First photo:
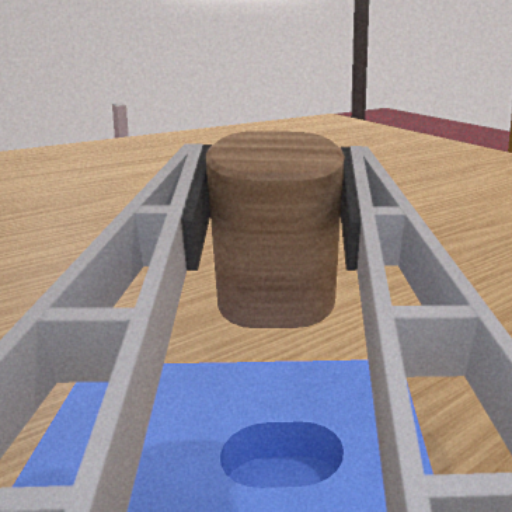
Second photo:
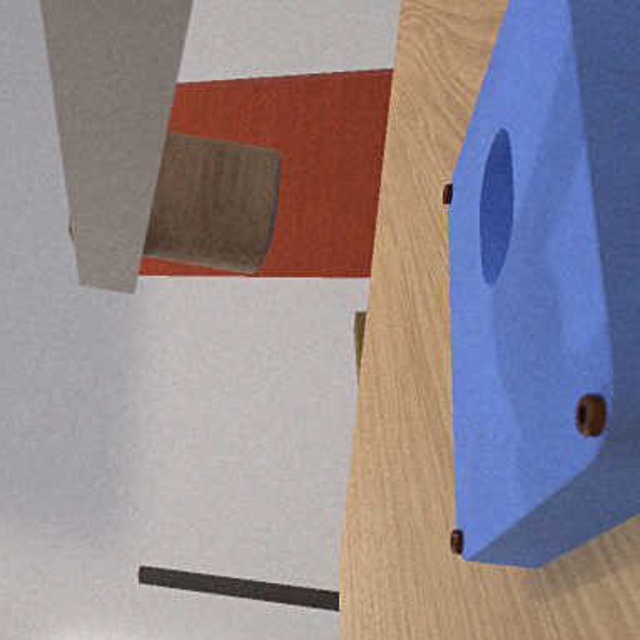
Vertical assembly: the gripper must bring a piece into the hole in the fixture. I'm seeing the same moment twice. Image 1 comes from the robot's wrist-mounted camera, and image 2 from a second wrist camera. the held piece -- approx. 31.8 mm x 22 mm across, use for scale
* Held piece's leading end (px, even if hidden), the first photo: x=277, y=301
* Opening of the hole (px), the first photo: x=282, y=452
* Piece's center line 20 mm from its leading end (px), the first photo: x=276, y=242
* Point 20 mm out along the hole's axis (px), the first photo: x=282, y=393
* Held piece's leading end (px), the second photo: x=268, y=212
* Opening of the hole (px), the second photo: x=495, y=207
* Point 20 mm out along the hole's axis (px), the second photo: x=399, y=209
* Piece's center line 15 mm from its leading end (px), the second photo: x=207, y=202
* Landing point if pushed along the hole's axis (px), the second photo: x=496, y=209
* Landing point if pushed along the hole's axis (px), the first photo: x=278, y=454

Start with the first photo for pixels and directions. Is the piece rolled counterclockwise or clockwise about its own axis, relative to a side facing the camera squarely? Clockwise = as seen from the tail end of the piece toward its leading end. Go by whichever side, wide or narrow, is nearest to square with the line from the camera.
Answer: Clockwise

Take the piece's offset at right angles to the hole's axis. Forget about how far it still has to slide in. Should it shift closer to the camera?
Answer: No

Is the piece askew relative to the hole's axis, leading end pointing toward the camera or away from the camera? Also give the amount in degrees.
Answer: 16° away

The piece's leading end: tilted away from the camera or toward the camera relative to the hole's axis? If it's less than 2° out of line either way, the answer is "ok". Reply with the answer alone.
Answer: Away
